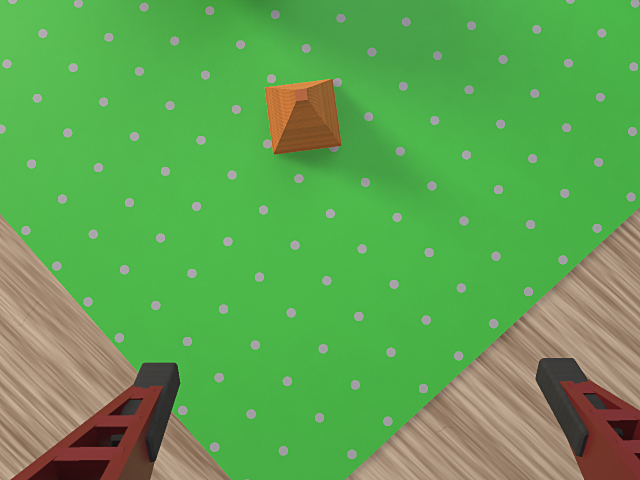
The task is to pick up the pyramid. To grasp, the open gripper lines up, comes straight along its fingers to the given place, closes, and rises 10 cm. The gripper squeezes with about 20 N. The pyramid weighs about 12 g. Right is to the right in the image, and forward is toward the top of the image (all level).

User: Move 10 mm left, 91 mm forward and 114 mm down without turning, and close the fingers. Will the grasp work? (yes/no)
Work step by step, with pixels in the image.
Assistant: Open fingertips: (223, 124) and (409, 123)
Their height above the table: 6 mm
Way in: clear.
The fingers overlap it by 12 mm from their tips.
Width at the pads: 27 mm
Once gripped, the pads press on it about 25° from head-on.
Weight: about 12 g
Center of mass: (302, 110)
The pads can hold that.
Answer: yes

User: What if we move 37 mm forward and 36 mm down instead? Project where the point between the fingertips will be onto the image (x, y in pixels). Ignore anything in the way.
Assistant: (348, 226)

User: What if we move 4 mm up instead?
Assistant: (359, 374)

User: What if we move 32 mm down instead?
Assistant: (350, 351)
